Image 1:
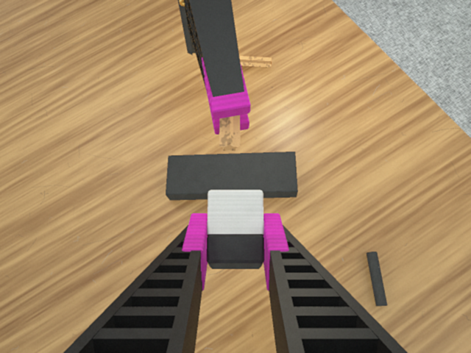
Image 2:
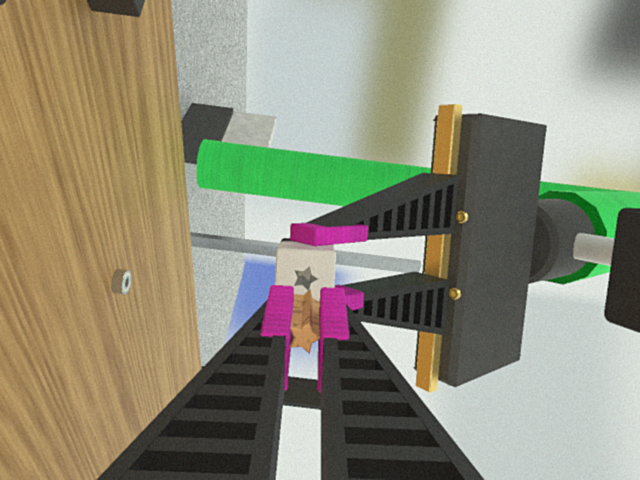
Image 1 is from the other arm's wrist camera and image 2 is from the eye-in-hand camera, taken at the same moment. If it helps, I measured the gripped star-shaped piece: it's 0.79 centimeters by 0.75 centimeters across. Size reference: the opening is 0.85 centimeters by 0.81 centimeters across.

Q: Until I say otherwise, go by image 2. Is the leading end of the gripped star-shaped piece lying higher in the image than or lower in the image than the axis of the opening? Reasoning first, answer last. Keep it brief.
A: Tip at (306, 301), opening at (305, 278)
Gap along the axis ≈ 19.6 mm
Pushed straight in, it lands at (306, 285)
Its miss has a component of 6.8 px toward the bottom of the picture
Scale that way ≈ 3.01 px/mm
Offset = 6.8 / 3.01 = 2.3 mm
Answer: lower
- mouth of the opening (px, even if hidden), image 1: (235, 197)
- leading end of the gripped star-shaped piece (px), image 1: (229, 148)
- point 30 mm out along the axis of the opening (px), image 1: (235, 124)
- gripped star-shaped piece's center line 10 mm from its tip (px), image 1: (229, 124)
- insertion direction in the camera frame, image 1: [0.00, 0.94, -0.34]
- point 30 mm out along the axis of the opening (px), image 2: (303, 304)
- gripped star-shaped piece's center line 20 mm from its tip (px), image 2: (304, 324)
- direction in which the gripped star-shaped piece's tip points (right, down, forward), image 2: [-0.01, -0.15, 0.99]
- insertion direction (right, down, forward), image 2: [-0.01, -0.15, 0.99]
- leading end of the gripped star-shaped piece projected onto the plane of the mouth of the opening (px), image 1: (229, 197)
